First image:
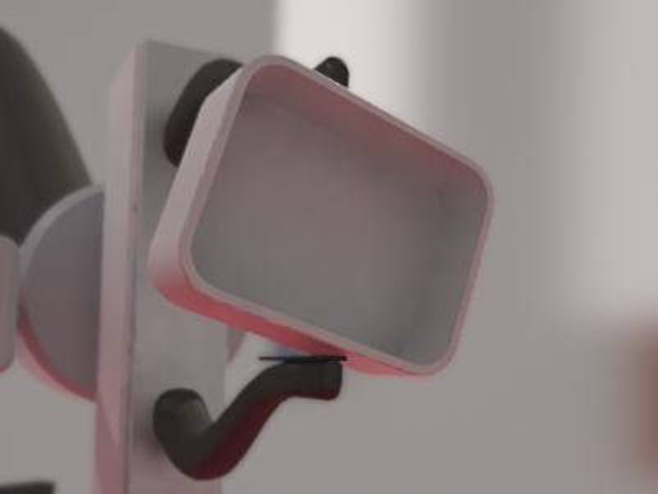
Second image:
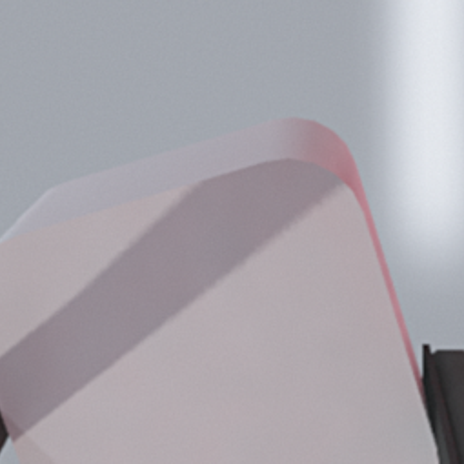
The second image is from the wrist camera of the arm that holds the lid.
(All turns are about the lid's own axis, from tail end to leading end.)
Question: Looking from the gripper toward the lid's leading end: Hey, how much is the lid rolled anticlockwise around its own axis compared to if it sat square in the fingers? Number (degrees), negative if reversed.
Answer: 17
